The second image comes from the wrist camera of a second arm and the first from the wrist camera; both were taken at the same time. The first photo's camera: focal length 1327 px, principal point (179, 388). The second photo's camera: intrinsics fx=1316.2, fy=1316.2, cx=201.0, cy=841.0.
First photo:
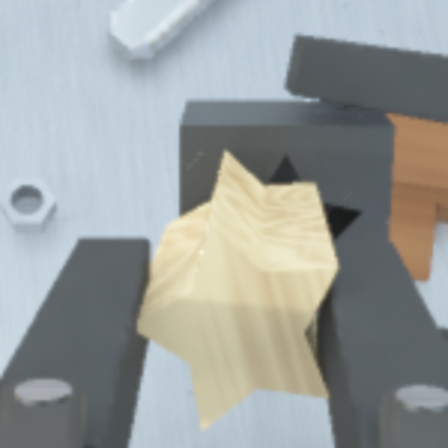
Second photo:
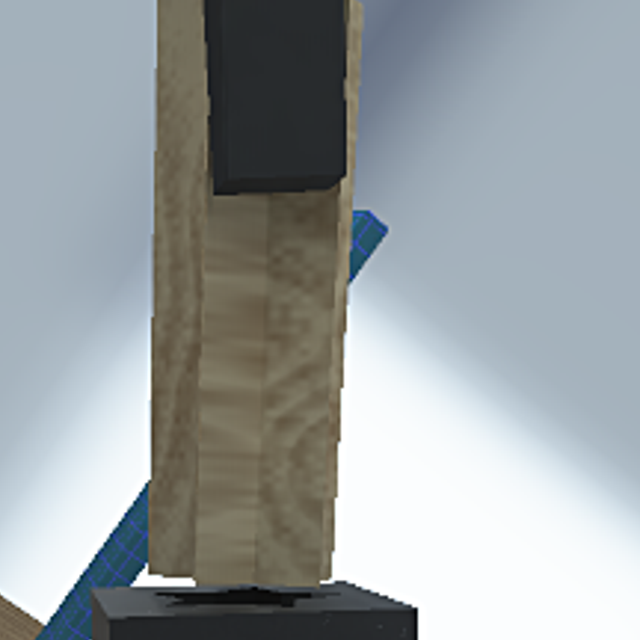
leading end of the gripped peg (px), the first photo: (247, 227)
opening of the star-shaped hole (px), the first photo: (283, 235)
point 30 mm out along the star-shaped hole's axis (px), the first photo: (290, 285)
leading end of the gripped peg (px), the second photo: (245, 580)
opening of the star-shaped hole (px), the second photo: (241, 597)
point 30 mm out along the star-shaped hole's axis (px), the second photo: (239, 324)
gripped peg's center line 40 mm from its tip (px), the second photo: (258, 222)
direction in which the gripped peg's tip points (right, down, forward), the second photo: [-0.03, 0.96, 0.26]
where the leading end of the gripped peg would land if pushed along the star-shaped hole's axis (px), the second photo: (245, 592)
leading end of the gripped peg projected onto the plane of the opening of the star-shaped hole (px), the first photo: (247, 225)

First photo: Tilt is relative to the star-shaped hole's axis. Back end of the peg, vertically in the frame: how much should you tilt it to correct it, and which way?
3°, down

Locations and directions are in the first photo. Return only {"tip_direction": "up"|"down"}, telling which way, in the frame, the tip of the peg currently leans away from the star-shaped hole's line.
{"tip_direction": "down"}

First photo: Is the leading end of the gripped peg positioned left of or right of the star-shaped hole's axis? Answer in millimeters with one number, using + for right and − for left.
-6

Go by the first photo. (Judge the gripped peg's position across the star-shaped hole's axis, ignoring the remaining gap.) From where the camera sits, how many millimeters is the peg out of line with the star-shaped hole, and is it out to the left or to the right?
6 mm, to the left

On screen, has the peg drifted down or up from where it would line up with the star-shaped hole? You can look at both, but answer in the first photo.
Up

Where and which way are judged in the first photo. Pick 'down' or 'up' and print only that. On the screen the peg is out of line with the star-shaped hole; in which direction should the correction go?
down

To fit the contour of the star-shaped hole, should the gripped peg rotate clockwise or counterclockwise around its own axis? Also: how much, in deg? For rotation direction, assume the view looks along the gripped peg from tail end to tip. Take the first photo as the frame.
clockwise, 17°

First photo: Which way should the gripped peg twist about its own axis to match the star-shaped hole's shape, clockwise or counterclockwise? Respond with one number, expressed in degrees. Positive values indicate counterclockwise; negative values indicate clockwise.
-17

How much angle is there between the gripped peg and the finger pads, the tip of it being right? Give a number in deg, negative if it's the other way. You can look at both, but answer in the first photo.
1
